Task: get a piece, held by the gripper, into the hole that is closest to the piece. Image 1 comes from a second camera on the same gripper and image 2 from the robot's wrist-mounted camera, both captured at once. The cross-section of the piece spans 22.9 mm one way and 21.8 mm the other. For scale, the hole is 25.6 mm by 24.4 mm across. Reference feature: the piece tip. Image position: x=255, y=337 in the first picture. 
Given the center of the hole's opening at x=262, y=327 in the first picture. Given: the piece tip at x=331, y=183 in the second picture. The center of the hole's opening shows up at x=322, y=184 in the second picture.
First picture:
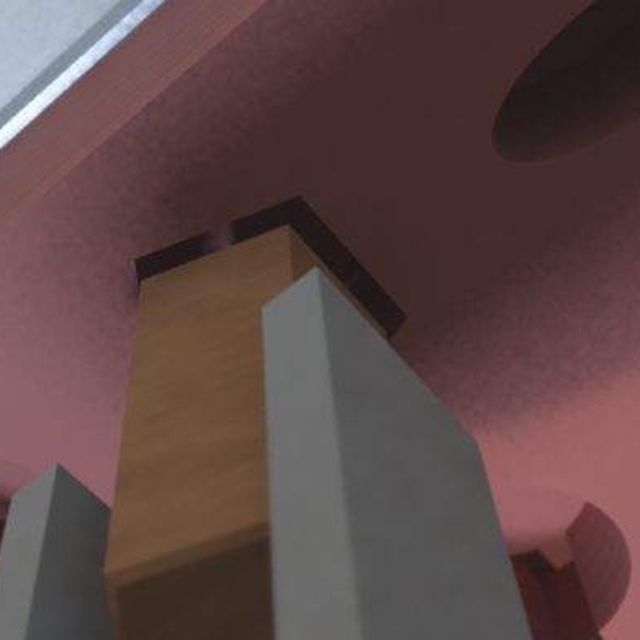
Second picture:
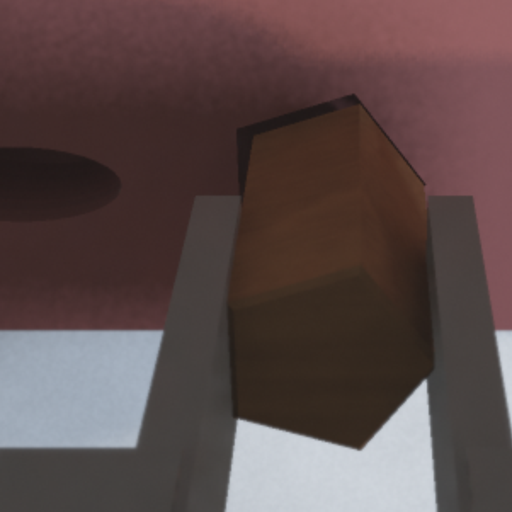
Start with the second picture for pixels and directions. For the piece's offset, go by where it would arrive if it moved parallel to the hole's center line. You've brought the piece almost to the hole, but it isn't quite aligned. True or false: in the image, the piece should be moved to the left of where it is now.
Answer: True

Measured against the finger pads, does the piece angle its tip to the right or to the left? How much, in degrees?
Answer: 0°
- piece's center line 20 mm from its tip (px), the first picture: x=258, y=462
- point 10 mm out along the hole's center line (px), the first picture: x=264, y=385
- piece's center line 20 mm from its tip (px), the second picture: x=328, y=259
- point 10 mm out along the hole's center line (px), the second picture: x=320, y=220
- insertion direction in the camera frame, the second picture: [0.00, -0.46, 0.89]
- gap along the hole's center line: 0.2 mm
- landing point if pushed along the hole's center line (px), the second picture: x=331, y=182
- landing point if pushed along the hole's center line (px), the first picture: x=255, y=336
